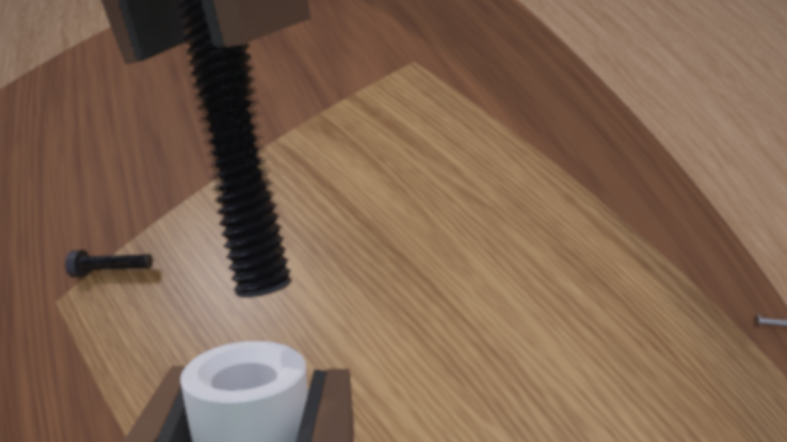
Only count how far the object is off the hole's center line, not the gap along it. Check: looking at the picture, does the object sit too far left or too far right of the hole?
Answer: Too far right
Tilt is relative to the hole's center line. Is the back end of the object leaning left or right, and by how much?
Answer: Left, 8°
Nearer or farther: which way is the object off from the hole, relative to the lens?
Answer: Farther
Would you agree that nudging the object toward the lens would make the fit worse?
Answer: No
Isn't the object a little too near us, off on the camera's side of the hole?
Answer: No
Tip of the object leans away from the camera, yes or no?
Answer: No
